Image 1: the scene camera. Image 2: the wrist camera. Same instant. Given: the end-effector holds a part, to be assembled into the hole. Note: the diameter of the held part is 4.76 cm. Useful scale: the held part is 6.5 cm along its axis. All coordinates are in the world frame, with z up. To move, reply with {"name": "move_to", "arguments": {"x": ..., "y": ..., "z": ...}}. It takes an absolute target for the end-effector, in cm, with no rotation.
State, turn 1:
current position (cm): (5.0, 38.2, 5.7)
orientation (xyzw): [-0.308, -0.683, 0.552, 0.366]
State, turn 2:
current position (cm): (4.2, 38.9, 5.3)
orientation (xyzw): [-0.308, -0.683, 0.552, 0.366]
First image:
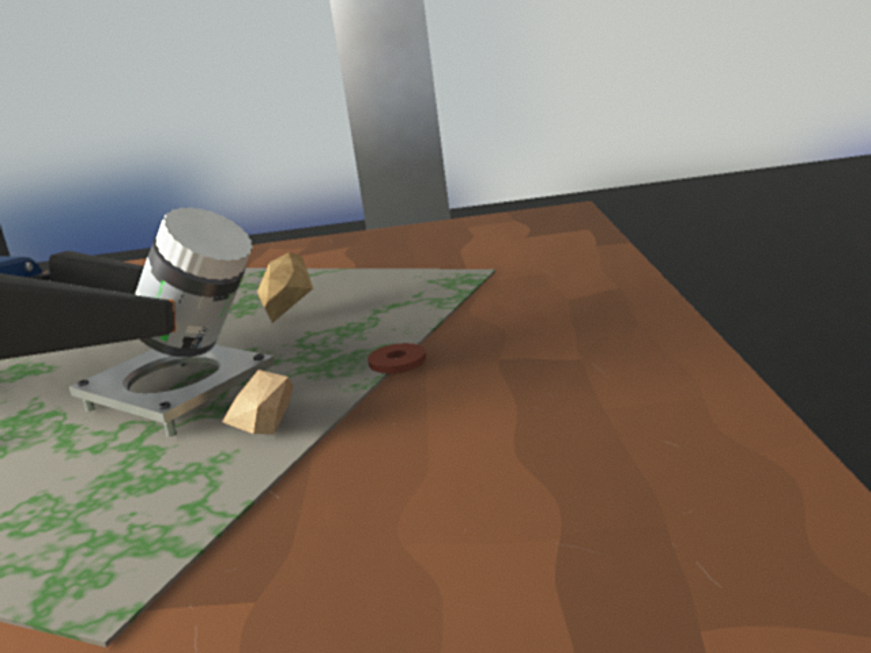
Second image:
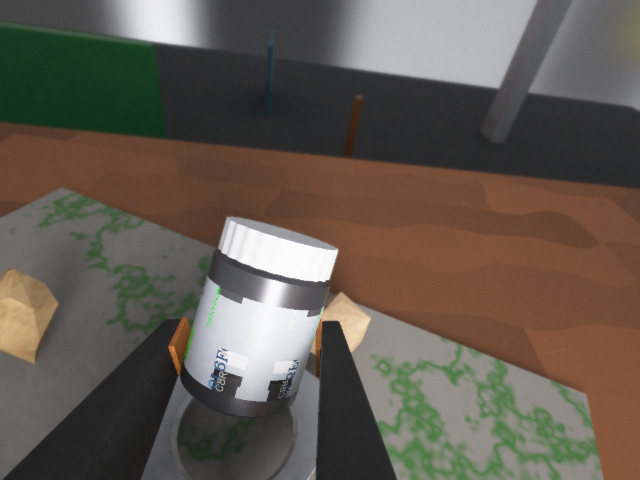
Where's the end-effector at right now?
(4.2, 38.9, 5.3)
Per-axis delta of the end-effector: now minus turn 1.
(-0.8, 0.7, -0.4)
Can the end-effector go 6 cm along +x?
{"name": "move_to", "arguments": {"x": 10.2, "y": 38.9, "z": 5.3}}
